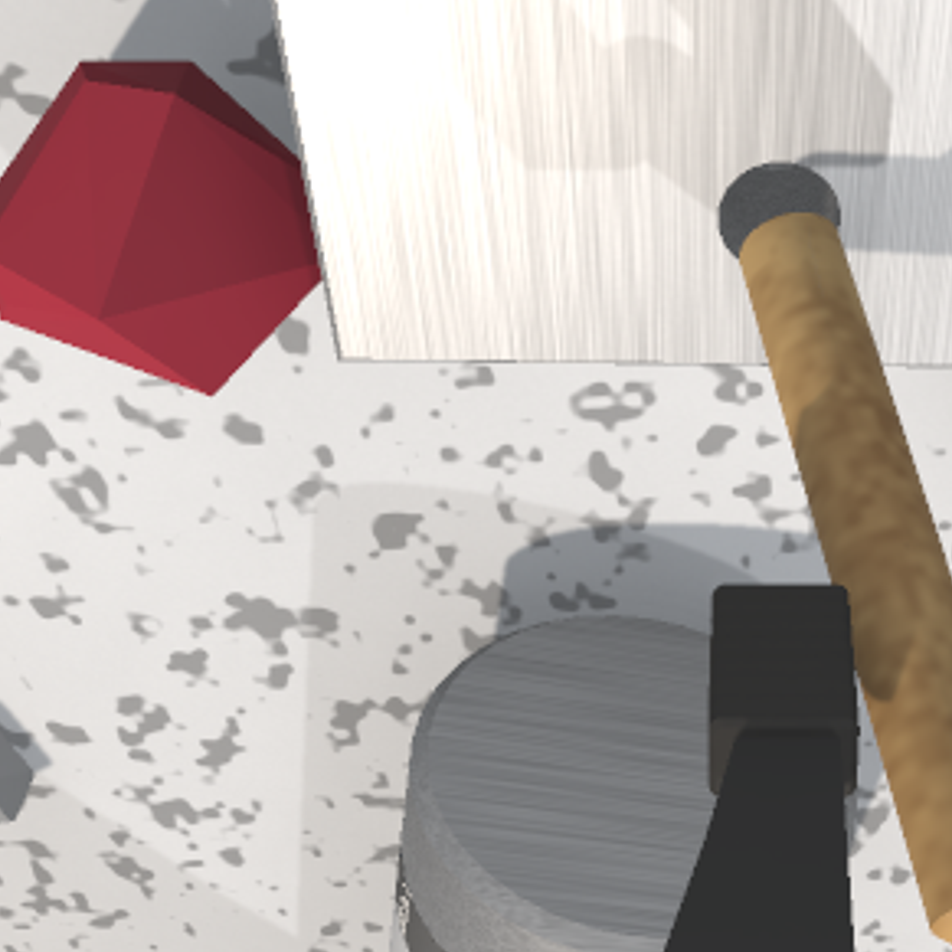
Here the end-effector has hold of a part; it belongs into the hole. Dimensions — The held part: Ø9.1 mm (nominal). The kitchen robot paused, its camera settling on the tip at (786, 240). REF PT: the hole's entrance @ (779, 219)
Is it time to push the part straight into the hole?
No. Tilt the part's back end 11° left and 19° toward the camera, pivoting on its tip. Then guide it straight in.

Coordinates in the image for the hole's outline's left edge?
(717, 222)

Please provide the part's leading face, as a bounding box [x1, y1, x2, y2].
[749, 212, 823, 266]

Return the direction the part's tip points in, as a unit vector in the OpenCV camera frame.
[-0.22, -0.85, 0.48]

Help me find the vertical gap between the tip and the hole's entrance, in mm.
5

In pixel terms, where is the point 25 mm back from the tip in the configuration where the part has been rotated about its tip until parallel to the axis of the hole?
(795, 402)

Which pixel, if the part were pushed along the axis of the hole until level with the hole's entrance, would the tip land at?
(785, 214)
